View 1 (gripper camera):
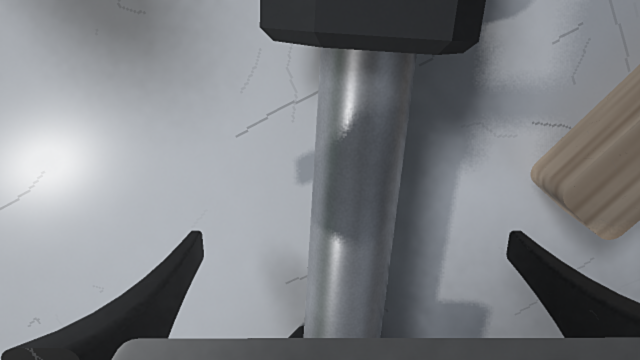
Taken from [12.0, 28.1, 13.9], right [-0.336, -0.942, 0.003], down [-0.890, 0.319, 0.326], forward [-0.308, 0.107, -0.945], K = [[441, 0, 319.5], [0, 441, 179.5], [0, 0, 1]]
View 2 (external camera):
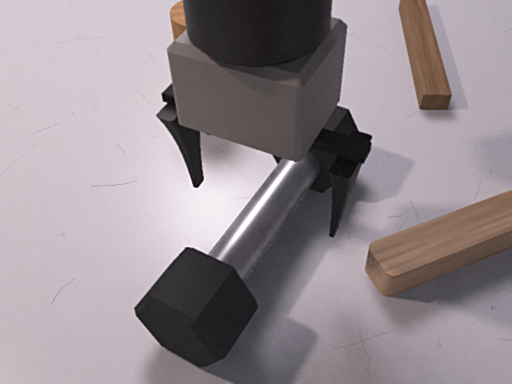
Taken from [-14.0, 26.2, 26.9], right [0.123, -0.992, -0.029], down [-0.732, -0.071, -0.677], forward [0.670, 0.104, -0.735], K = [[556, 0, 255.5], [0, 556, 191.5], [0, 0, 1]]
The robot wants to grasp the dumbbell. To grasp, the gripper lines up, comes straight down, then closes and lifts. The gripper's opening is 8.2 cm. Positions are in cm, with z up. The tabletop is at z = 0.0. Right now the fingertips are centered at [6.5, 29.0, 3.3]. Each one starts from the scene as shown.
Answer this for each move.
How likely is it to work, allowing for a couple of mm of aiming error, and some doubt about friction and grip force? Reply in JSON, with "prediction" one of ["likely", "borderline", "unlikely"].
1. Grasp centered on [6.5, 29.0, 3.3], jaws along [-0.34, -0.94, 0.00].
{"prediction": "unlikely"}
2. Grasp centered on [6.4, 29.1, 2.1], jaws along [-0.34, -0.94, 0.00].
{"prediction": "likely"}
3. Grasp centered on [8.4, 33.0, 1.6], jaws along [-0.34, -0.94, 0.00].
{"prediction": "unlikely"}
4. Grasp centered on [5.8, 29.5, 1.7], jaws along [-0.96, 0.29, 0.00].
{"prediction": "unlikely"}
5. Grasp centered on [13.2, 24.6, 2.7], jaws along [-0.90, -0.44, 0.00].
{"prediction": "unlikely"}
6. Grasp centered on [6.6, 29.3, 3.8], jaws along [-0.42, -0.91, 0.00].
{"prediction": "unlikely"}
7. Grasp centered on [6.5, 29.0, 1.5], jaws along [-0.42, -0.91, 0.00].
{"prediction": "likely"}
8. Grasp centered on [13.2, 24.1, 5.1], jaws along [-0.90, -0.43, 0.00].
{"prediction": "unlikely"}
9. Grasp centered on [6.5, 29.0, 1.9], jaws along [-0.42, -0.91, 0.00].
{"prediction": "likely"}
